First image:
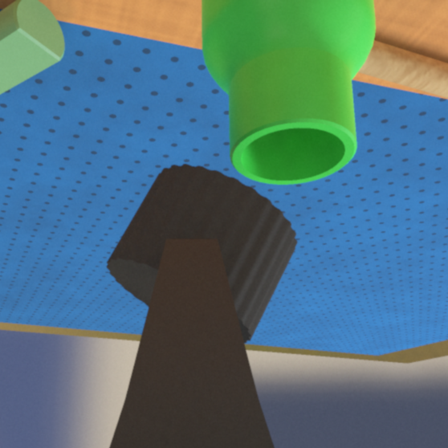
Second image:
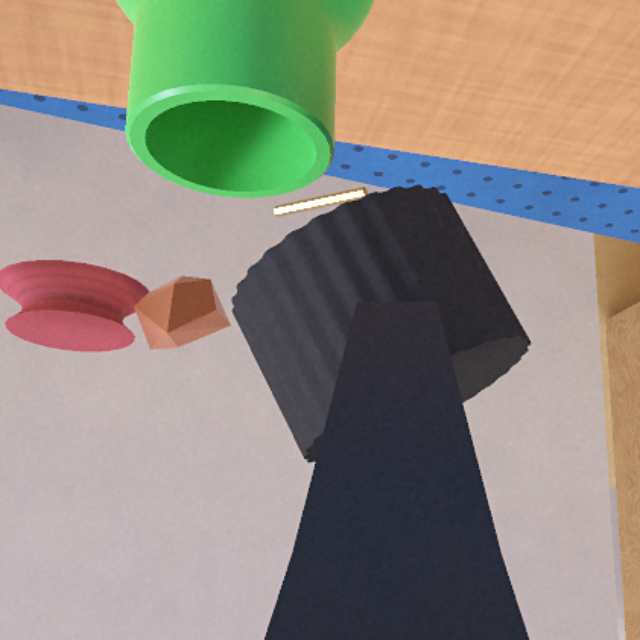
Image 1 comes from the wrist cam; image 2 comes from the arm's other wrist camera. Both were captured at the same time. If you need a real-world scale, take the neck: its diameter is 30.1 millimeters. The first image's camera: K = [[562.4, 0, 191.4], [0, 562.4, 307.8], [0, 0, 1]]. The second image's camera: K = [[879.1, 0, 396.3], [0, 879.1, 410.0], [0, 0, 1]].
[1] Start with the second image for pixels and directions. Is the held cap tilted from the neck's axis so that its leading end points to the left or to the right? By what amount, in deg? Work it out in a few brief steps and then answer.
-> Leading end at (344, 261)
10 mm back along its center line: (374, 320)
If it were straight, that would be at (342, 326)
The difference has a component of 31.6 px to the right
At about 6.98 px/mm, that's 31.6 / 6.98 = 4.5 mm
Its back end leans asin(4.5 / 10) = 27° that way, so its leading end points to the left
So: 27 degrees left

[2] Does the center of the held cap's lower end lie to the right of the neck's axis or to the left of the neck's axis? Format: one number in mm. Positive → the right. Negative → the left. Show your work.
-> Leading end at (344, 261), neck at (231, 150)
Gap along the axis ≈ 16.5 mm
Pushed straight on, it lands at (345, 160)
Its miss has a component of 114.1 px to the right
Scale that way ≈ 6.79 px/mm
Offset = 114.1 / 6.79 = 16.8 mm
So: 16.8

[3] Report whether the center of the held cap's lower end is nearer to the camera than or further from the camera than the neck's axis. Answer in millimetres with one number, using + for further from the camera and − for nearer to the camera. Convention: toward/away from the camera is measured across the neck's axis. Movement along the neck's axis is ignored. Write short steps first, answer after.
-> The second image: leading end at (344, 261), neck at (231, 150)
The first image: leading end at (225, 215), neck at (292, 156)
Let g be the gap along the axis, d the offset away from the second image's camera, and s the offset to the right in the second image
s ≈ 16.8 mm
In the second image it looks 13.9 mm out along the axis: 0.86 g + 0.51 d - 0.04 s = 13.9
In the first image it looks 11.4 mm out along the axis: 0.87 g - 0.46 d - 0.16 s = 11.4
Solving: g = 16.5 mm, d = 0.7 mm
So: 0.7
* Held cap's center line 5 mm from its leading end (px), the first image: (215, 232)
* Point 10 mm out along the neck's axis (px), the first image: (294, 194)
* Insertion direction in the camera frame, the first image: [0.00, -0.97, 0.25]
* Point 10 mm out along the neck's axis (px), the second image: (228, 212)
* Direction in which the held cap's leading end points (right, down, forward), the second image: [-0.45, -0.87, 0.20]
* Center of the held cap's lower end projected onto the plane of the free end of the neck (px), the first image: (224, 150)
